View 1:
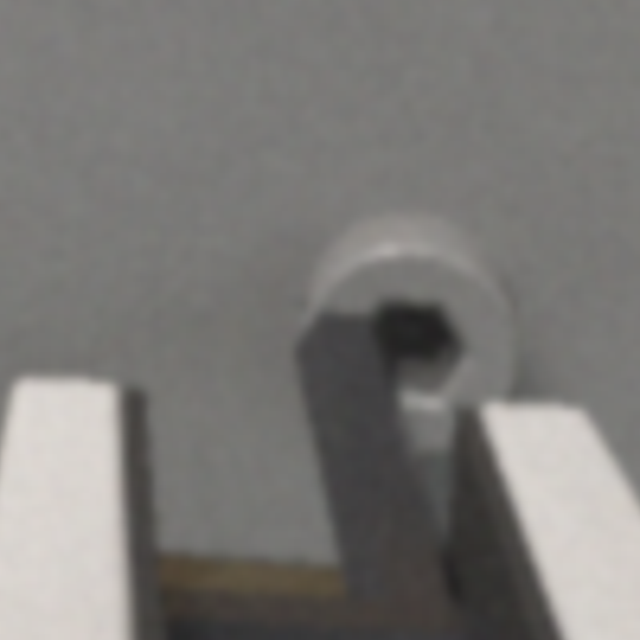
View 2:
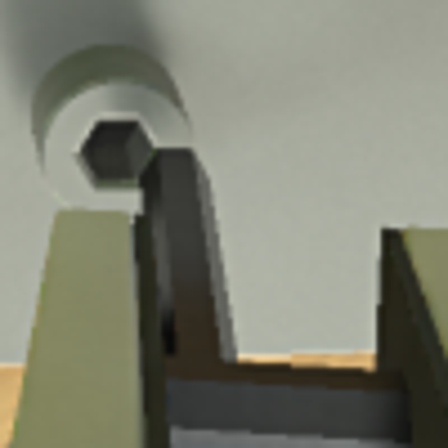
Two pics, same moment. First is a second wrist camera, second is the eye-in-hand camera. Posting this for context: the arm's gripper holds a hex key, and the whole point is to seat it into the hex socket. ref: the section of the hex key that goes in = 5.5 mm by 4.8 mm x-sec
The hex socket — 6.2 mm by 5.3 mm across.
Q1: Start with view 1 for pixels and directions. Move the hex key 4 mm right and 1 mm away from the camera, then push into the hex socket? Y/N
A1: No. Tilt the hex key's rear end 7° left and 4° towards the camera, pivoting on its tip. Then make that move, and push it straight in.
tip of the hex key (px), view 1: (340, 349)
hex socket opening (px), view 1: (411, 353)
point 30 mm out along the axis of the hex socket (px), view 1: (417, 568)
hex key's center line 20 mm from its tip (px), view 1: (382, 510)
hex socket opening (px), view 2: (117, 152)
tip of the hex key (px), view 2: (174, 175)
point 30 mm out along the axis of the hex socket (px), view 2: (183, 361)
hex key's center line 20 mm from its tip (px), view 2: (187, 292)
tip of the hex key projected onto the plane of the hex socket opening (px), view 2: (168, 160)
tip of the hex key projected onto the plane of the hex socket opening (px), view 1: (340, 334)
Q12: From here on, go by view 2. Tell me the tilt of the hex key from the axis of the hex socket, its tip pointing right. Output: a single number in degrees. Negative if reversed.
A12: +6
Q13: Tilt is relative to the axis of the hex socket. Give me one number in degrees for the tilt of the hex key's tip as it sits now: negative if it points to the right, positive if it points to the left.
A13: -6°
